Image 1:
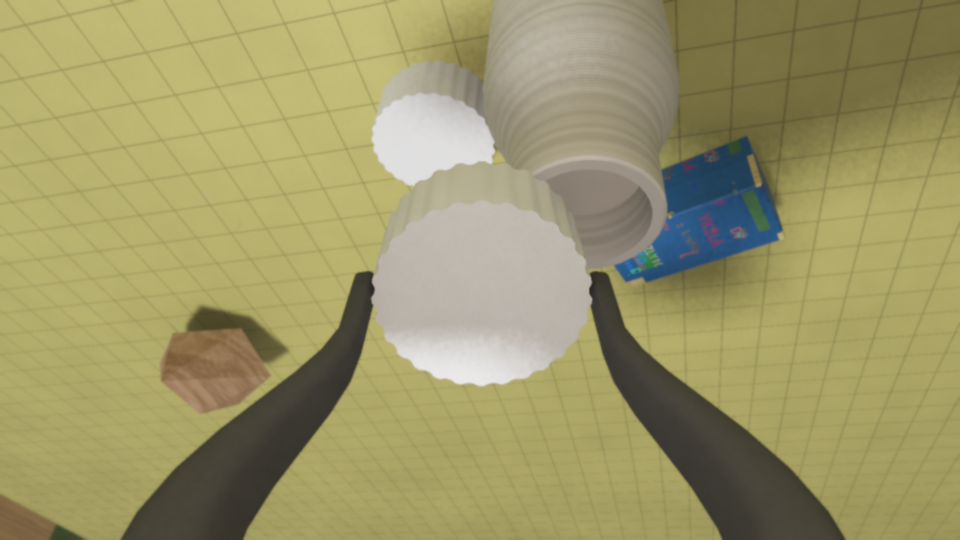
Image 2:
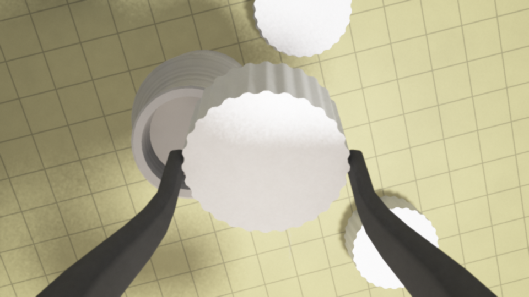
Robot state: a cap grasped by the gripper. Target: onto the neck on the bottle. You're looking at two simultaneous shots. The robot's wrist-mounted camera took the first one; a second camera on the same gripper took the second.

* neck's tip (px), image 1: (585, 219)
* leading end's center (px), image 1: (481, 252)
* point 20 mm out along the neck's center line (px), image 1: (589, 297)
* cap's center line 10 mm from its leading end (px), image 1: (481, 279)
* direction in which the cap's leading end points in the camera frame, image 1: [0.00, -0.51, 0.86]
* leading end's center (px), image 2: (265, 131)
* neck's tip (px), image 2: (189, 144)
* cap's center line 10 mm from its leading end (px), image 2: (265, 151)
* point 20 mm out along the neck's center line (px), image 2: (183, 161)
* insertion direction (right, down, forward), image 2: [-0.07, -0.22, 0.97]
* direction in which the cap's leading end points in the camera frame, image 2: [0.00, -0.51, 0.86]
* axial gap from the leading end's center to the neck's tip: 7 mm
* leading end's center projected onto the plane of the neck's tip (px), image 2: (264, 127)
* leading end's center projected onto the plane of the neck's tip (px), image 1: (483, 229)

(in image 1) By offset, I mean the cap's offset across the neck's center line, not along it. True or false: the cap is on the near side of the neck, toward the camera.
False

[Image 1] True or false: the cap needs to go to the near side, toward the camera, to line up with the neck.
True

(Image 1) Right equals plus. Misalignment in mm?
-21 mm

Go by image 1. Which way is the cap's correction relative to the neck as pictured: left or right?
Right

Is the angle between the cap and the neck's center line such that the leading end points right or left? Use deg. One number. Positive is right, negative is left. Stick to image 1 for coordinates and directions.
-5

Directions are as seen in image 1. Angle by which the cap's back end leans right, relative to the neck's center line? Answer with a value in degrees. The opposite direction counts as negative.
5

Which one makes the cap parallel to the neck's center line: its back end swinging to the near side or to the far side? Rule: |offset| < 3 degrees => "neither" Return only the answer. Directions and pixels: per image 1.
far side

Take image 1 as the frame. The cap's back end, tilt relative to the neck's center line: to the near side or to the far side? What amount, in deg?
near side, 18 degrees

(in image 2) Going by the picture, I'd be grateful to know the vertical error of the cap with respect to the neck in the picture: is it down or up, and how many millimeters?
Up, 4 mm

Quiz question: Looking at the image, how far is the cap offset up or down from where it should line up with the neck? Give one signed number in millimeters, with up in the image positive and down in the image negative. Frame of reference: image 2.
+4 mm
